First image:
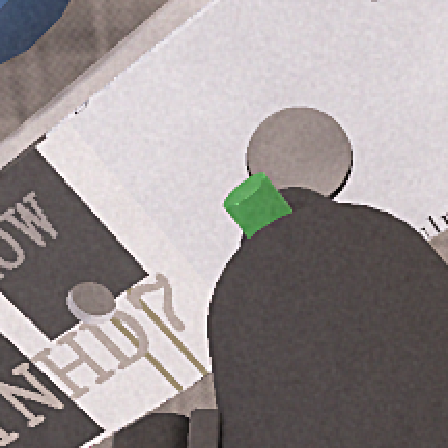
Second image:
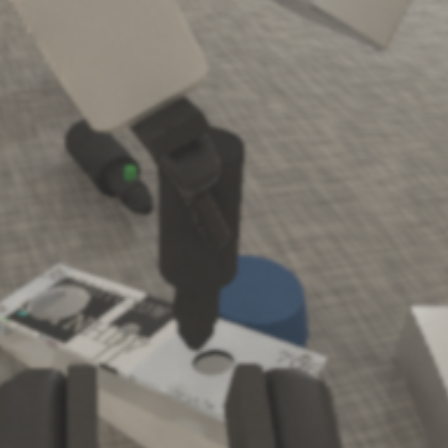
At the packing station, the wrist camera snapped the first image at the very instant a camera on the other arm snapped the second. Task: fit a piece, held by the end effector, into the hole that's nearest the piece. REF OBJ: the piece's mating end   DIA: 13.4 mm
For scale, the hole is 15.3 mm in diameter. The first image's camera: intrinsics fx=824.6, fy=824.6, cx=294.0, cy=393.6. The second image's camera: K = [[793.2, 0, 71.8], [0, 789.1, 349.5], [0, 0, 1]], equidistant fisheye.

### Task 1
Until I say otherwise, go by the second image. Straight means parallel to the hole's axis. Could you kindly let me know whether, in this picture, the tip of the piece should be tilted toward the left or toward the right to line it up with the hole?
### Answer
The tip should be tilted toward the right.
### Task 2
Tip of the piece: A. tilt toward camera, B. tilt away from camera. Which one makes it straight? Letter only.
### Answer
A
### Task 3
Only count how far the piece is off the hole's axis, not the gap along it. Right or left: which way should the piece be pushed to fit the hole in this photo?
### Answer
It should be pushed to the right.
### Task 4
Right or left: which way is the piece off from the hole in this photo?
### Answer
It's off to the left.
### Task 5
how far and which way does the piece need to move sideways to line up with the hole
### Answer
6 mm right
